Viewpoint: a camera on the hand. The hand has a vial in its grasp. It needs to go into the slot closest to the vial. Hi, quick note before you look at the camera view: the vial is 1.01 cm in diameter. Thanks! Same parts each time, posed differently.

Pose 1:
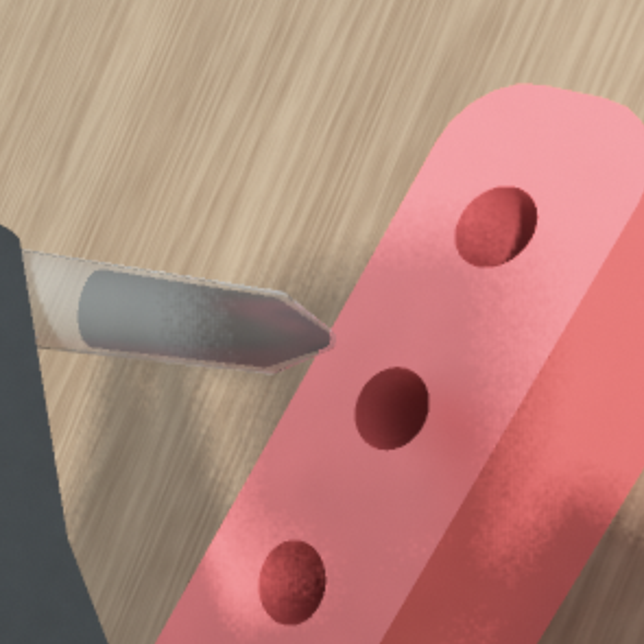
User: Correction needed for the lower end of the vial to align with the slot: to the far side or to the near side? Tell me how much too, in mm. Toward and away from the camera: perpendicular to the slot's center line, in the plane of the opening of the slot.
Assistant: Near side, 3.8 mm

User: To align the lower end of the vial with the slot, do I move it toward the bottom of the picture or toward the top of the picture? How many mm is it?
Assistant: Down, 4.3 mm

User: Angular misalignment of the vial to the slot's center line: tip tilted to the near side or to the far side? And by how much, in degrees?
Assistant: Near side, 5.0°

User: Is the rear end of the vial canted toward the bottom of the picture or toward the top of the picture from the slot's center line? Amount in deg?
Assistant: Down, 14.2°
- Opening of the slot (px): [390, 408]

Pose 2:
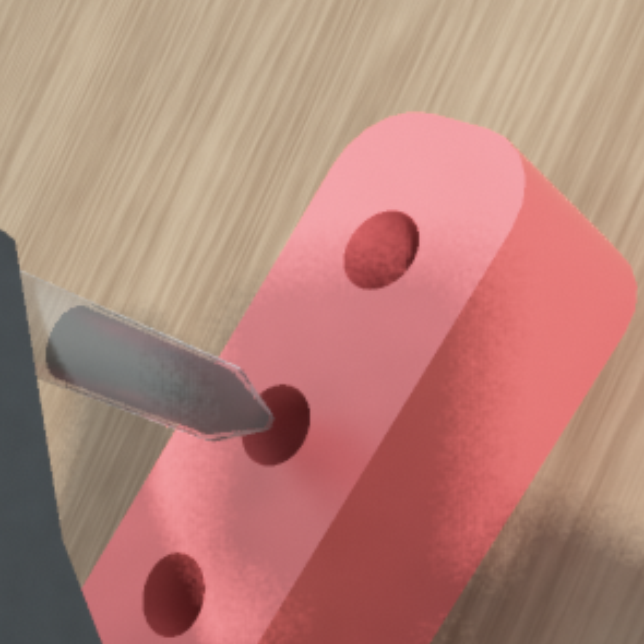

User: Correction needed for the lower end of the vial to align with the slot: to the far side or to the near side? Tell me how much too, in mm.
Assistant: Far side, 0.1 mm

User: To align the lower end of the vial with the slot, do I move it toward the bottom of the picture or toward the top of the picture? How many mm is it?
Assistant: Up, 0.1 mm

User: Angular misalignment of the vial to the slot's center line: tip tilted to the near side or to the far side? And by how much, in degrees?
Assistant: Near side, 0.9°

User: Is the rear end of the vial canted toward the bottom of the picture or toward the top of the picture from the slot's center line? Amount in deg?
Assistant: Down, 2.6°
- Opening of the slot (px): [275, 424]

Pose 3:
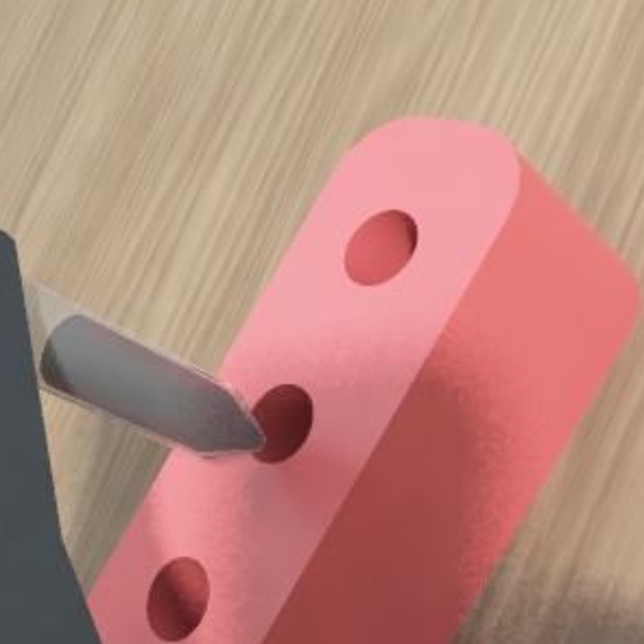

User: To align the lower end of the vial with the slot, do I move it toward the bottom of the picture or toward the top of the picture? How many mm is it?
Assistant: Up, 3.4 mm

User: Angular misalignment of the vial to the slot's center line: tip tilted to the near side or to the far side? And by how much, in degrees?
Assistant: Far side, 1.7°

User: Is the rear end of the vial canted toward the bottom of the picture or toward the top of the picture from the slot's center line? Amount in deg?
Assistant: Down, 1.8°
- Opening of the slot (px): [278, 423]

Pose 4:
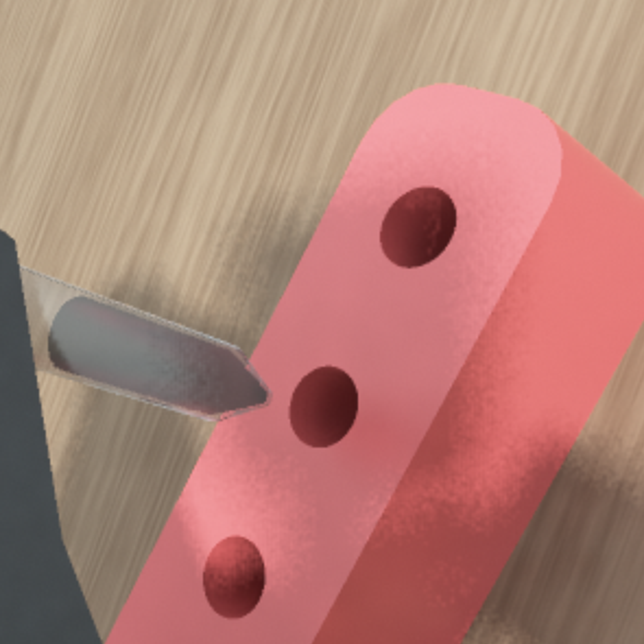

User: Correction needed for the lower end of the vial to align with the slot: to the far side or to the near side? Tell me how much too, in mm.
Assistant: Near side, 3.7 mm

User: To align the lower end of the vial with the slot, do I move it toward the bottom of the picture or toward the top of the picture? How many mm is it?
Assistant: Up, 1.4 mm

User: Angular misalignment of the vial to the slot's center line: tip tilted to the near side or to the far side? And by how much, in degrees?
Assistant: 0.0°

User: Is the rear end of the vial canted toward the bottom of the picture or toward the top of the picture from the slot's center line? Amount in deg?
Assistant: 0.0°
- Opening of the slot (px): [322, 406]
